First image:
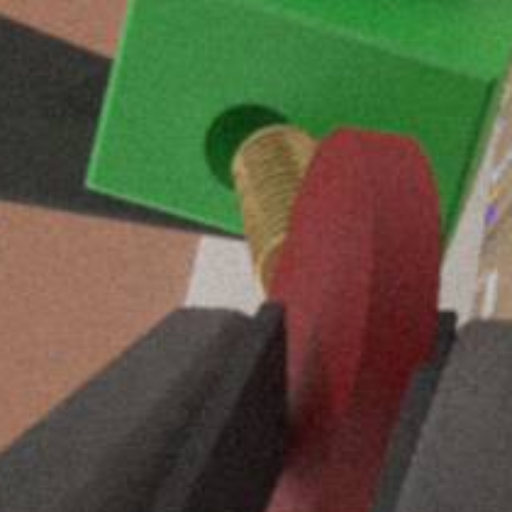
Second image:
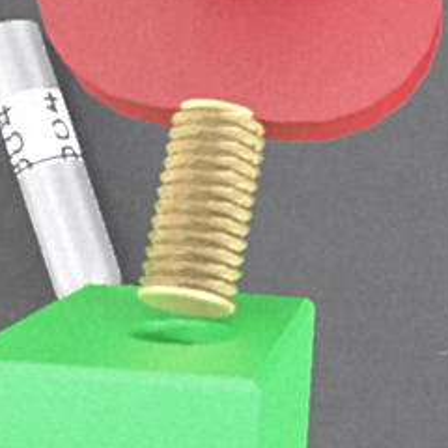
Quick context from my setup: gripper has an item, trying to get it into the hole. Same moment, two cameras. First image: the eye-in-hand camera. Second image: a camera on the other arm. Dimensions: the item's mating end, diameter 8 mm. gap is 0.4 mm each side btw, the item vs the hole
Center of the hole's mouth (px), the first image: x=253, y=150
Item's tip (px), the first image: x=279, y=162
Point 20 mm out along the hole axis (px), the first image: x=176, y=248
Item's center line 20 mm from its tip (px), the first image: x=314, y=297
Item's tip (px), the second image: x=185, y=305
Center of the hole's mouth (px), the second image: x=182, y=332
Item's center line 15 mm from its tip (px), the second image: x=218, y=133
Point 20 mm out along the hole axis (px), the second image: x=193, y=75
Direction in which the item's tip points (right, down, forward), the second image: [-0.12, 0.95, -0.28]
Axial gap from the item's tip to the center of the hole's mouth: 2 mm
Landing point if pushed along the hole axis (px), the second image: x=184, y=324
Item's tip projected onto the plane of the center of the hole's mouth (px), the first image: x=284, y=156
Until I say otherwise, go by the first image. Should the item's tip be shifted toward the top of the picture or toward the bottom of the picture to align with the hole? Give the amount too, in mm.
0 mm
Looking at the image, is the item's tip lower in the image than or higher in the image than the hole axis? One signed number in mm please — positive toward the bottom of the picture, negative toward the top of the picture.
0
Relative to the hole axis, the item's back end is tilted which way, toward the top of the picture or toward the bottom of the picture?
Down
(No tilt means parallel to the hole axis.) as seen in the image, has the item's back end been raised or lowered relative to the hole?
it's been lowered.
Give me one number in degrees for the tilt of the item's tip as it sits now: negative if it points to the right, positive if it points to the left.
+22°
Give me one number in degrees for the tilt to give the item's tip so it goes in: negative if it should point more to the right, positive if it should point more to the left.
-22°
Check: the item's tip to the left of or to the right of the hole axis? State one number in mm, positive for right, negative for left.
3
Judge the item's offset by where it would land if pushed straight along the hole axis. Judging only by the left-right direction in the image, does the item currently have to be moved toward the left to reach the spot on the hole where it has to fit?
Yes
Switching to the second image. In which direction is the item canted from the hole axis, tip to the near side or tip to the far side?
Near side
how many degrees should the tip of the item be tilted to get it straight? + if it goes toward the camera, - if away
-23°
